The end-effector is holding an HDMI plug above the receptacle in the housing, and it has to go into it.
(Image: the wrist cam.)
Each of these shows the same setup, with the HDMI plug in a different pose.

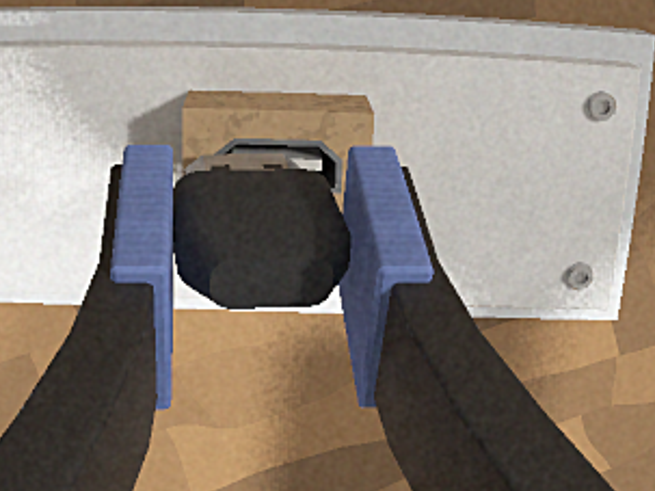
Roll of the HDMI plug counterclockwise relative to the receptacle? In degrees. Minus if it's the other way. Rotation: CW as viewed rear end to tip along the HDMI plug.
0

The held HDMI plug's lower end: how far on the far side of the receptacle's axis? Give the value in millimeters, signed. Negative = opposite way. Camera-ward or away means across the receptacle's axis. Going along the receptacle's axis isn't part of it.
0

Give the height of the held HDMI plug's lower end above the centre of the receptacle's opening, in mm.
2 mm

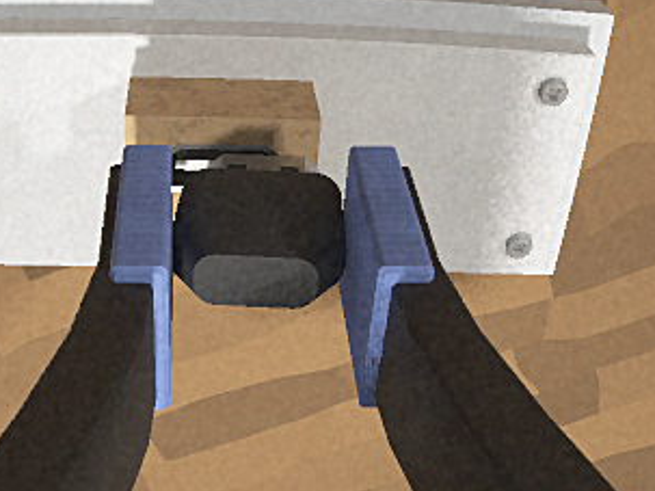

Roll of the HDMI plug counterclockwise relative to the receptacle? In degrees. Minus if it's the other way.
1

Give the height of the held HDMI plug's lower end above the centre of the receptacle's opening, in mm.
1 mm

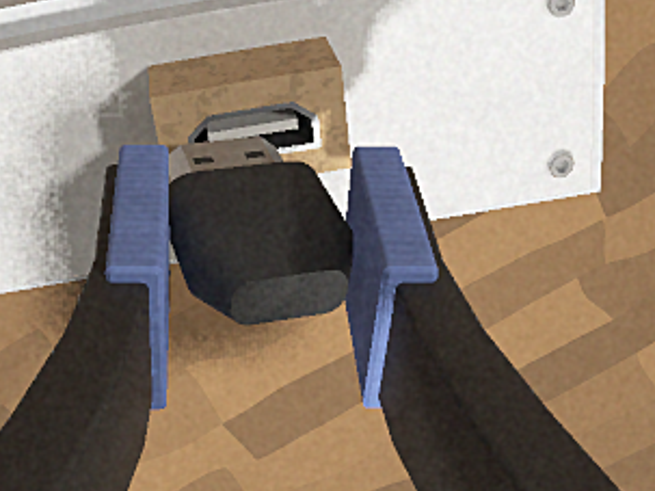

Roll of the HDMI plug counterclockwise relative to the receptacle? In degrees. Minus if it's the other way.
-9

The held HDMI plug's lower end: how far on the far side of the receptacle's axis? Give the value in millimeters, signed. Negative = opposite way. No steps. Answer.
0

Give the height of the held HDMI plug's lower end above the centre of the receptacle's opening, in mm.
4 mm

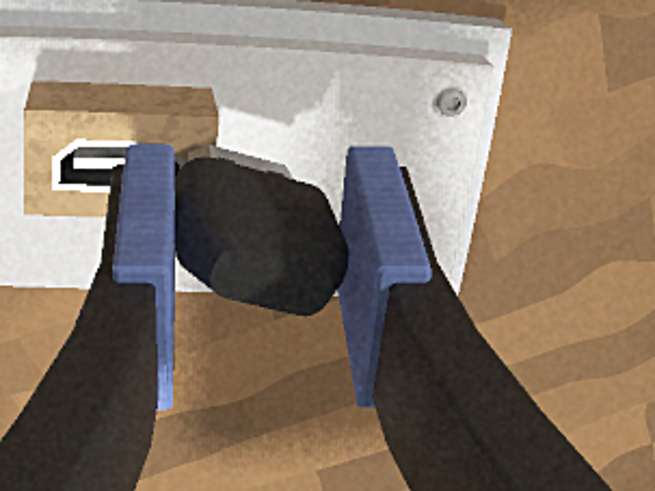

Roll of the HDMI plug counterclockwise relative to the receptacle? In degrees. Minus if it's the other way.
-13

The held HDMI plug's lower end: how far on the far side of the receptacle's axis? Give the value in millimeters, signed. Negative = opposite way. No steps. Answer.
2

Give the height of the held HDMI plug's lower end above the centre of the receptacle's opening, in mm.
2 mm

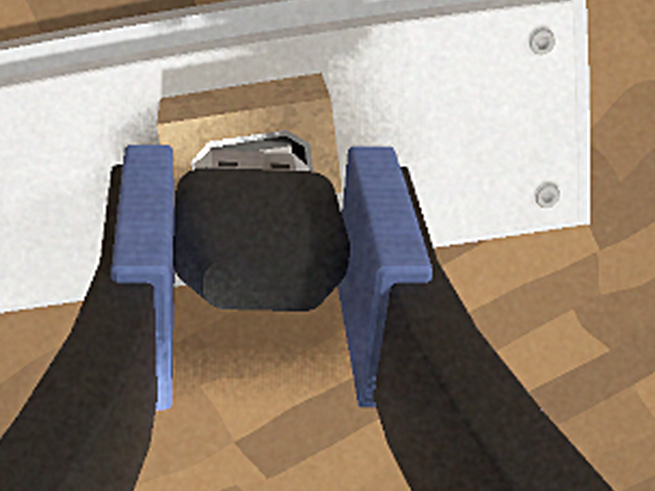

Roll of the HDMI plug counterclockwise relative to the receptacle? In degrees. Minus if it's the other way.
-12

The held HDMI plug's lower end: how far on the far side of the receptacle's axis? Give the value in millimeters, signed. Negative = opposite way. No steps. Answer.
-4

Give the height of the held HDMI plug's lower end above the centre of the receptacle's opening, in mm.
14 mm

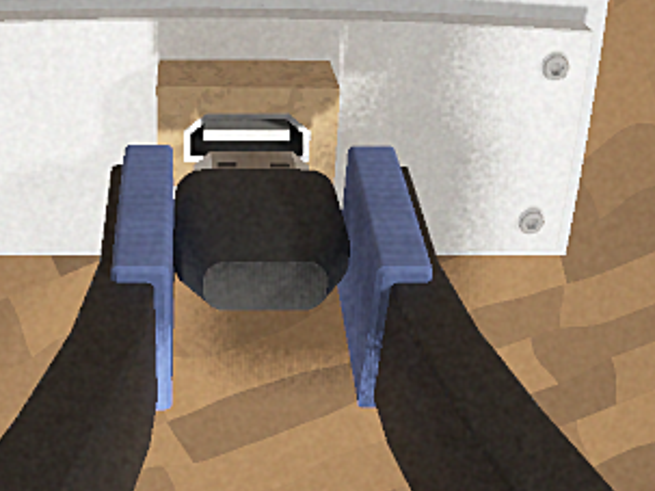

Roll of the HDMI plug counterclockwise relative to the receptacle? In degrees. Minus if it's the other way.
0

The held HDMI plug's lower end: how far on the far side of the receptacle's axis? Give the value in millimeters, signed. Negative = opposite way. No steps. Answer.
0

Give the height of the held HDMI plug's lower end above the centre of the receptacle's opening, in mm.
9 mm

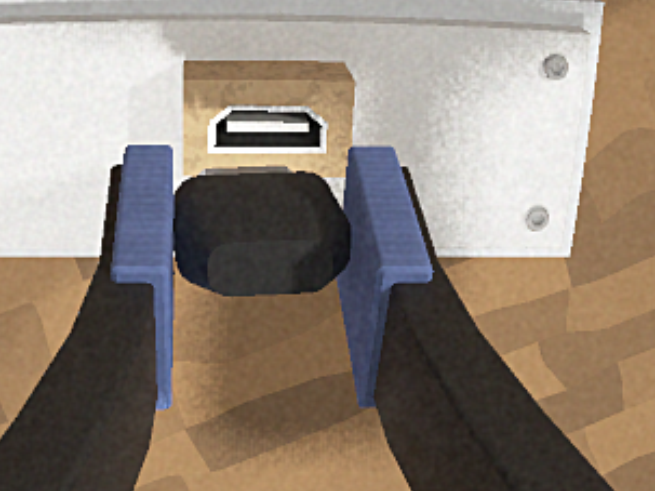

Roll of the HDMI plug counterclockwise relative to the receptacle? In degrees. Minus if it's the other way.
2

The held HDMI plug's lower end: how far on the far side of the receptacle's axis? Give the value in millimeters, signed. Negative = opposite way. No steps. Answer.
1

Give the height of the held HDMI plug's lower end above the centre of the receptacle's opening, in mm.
17 mm

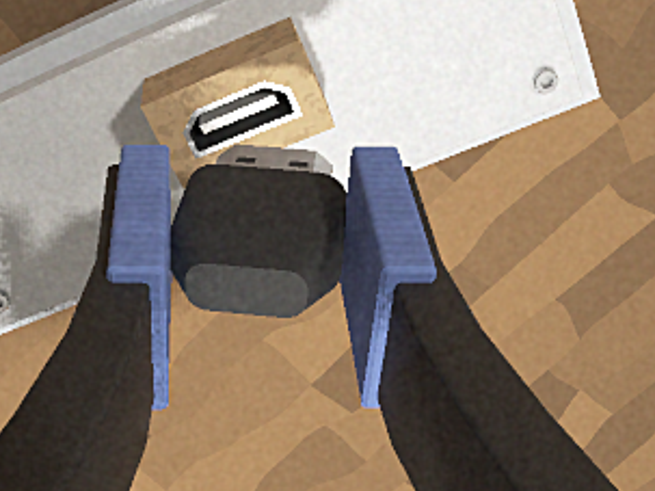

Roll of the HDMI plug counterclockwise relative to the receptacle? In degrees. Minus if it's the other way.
-25

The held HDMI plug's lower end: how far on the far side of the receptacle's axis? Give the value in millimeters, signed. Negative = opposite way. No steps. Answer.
-1

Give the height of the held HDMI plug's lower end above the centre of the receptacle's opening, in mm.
19 mm
